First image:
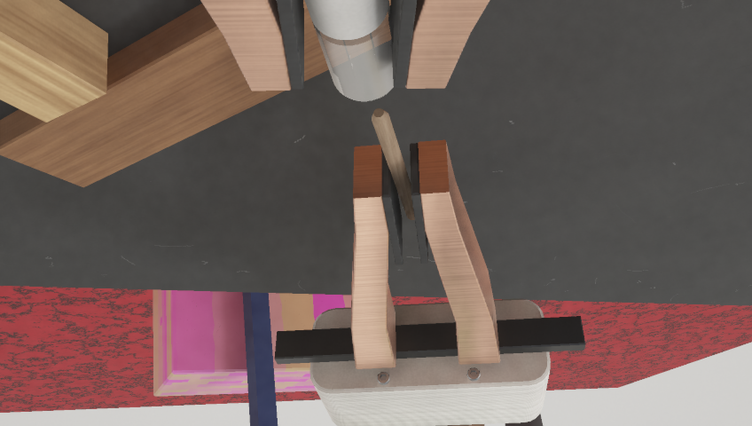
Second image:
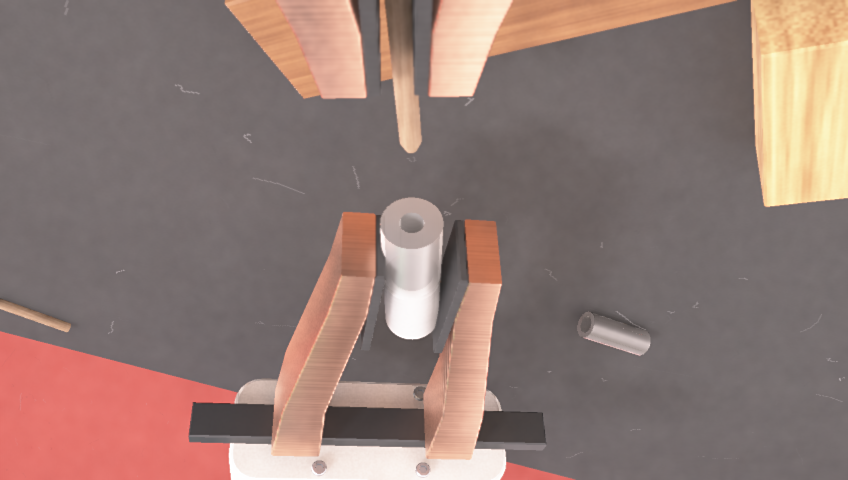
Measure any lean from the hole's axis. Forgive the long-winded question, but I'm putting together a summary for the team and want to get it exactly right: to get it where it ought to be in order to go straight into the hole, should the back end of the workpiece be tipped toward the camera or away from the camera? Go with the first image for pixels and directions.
Away

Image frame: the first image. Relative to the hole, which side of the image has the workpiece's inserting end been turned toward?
Left

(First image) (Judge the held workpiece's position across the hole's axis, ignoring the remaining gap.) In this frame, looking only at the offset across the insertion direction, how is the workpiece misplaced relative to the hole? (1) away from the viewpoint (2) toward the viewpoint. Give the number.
1

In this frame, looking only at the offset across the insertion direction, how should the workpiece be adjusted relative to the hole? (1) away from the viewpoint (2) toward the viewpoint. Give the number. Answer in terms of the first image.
2

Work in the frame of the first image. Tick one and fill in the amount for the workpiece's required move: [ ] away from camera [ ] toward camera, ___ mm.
Toward camera, 2 mm
